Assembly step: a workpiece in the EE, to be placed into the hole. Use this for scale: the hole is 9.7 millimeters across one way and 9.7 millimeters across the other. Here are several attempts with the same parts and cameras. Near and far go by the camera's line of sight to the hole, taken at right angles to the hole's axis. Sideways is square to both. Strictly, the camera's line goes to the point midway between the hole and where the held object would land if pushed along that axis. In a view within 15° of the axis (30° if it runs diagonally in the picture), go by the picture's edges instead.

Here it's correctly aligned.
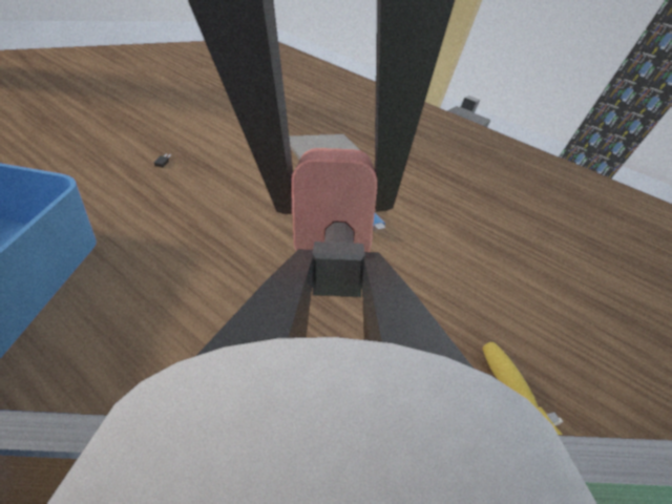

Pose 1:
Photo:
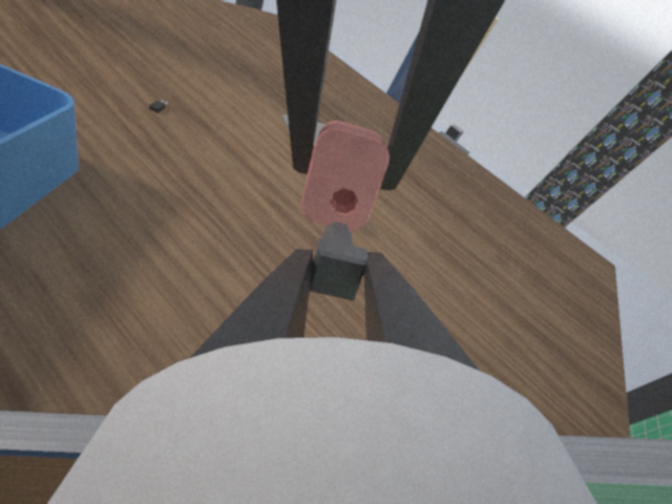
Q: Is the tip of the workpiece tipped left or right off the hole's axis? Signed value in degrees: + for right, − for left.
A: -1.2
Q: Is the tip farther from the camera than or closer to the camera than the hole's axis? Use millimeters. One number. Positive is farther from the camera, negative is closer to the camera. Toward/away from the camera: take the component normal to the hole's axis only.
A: 4.9
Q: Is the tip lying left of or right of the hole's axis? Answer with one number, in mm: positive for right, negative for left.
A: -2.1
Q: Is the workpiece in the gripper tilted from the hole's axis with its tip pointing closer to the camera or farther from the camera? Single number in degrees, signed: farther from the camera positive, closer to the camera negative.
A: -0.3
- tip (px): [337, 234]
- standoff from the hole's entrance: 18.2 mm

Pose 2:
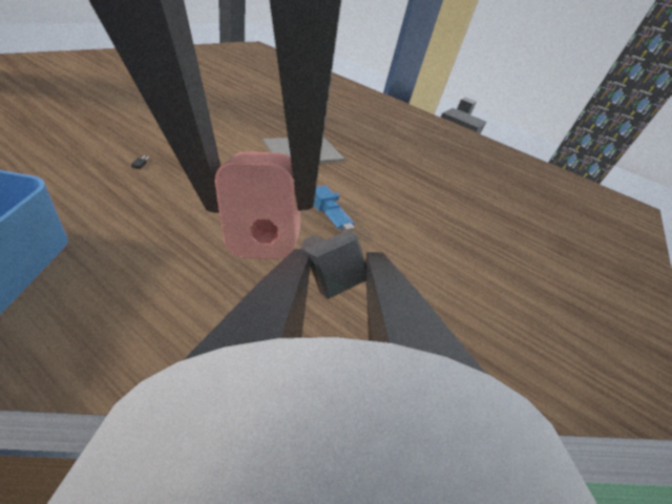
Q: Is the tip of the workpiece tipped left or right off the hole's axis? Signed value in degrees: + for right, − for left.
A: -15.7
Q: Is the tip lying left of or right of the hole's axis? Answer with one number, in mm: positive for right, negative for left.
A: 17.9
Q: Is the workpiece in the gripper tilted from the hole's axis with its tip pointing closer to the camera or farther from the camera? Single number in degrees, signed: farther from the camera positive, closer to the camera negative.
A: 23.4
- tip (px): [313, 249]
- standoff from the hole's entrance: 10.4 mm

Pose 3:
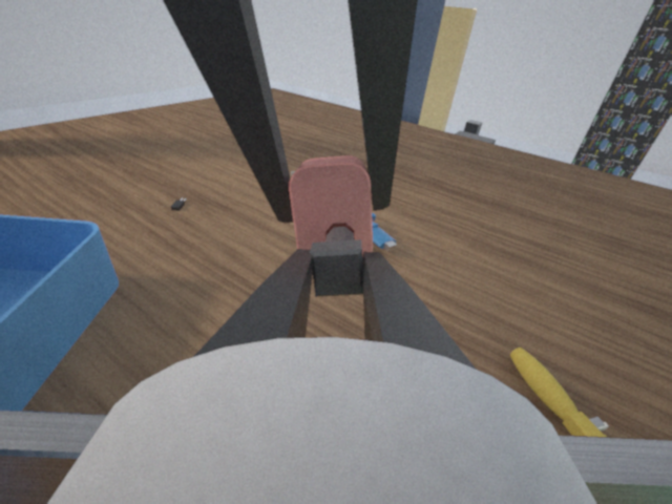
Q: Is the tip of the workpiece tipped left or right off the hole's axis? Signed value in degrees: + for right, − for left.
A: 0.4
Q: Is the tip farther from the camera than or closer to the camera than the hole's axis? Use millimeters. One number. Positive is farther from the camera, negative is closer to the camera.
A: -0.1
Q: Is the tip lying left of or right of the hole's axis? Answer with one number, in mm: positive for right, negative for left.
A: 0.1
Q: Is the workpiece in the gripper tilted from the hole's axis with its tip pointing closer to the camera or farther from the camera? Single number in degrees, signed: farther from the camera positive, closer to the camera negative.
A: -0.1
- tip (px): [340, 239]
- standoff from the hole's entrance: 2.9 mm

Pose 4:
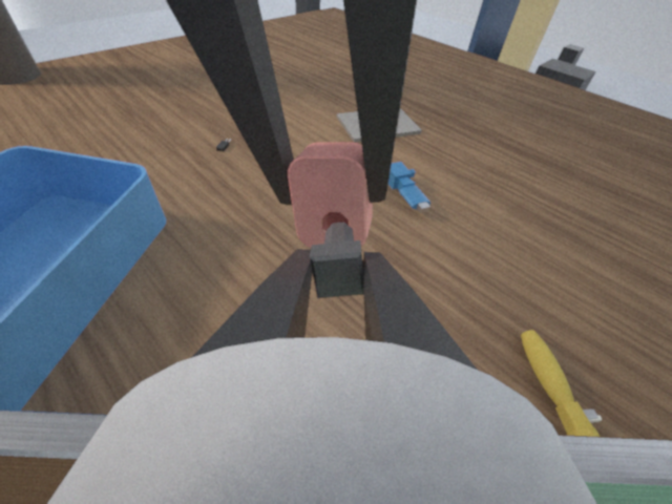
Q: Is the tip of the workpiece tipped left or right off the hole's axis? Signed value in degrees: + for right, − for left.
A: -8.4
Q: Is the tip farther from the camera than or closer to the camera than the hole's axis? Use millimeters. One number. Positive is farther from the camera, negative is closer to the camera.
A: -2.3
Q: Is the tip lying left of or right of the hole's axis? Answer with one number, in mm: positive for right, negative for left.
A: 2.8
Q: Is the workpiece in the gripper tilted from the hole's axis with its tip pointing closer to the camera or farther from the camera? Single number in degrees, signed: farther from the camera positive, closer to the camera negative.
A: 8.7
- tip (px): [339, 235]
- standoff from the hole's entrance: 8.6 mm

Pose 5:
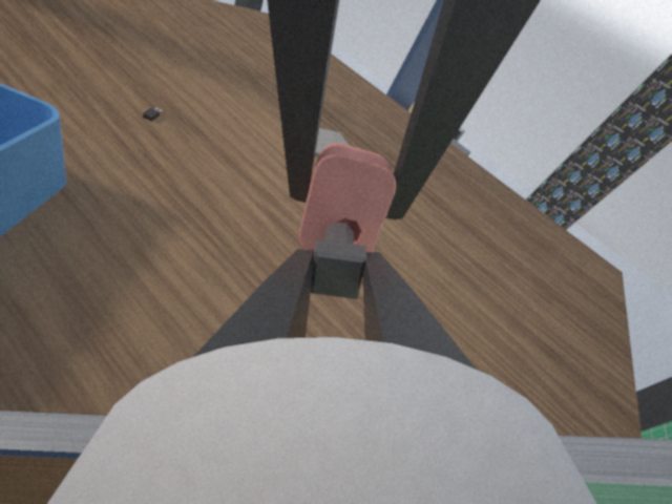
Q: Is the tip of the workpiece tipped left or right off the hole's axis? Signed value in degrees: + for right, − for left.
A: 0.0
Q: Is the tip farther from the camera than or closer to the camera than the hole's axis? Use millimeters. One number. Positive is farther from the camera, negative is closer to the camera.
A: -0.1
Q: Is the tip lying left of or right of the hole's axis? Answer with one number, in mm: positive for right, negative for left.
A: -2.4
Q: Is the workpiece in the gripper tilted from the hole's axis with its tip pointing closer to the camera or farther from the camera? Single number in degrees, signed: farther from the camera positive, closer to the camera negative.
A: 0.0
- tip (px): [338, 234]
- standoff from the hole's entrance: 2.2 mm

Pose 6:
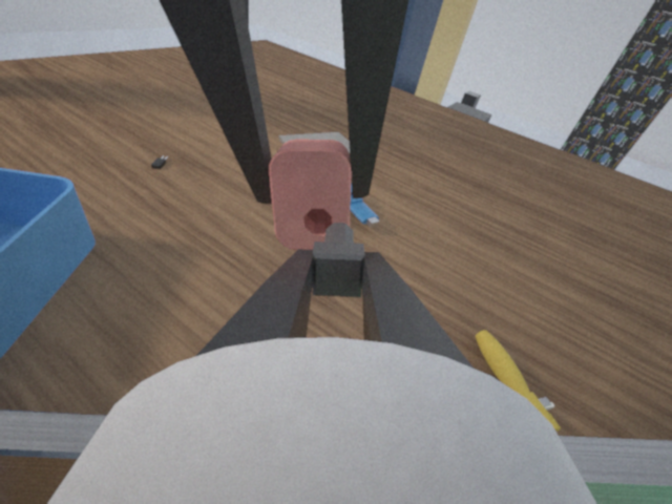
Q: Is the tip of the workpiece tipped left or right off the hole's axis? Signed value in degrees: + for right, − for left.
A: 0.0
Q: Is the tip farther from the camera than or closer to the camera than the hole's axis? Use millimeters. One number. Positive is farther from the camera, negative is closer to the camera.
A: 1.1
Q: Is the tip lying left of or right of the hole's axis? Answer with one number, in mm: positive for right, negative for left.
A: 7.7
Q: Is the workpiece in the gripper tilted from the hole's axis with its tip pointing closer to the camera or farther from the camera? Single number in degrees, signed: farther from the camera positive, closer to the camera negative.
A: 0.0
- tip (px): [339, 235]
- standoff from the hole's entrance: 6.0 mm
